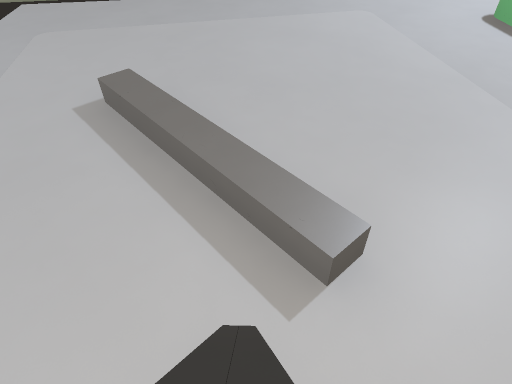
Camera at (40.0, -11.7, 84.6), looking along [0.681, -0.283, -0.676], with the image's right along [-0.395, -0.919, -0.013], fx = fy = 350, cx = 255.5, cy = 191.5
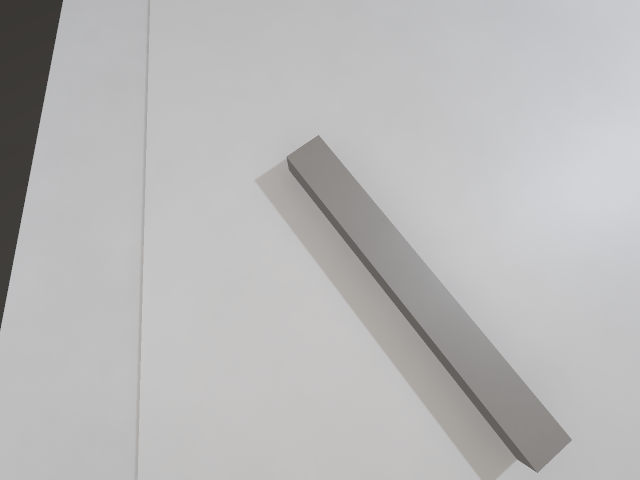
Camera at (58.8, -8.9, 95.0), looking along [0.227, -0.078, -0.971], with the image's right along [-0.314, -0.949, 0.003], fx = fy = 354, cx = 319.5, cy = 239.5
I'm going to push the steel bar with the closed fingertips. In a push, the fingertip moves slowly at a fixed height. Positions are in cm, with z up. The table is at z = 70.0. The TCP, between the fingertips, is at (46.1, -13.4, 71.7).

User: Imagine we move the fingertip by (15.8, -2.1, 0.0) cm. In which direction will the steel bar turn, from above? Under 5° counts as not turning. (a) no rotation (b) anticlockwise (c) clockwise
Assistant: a
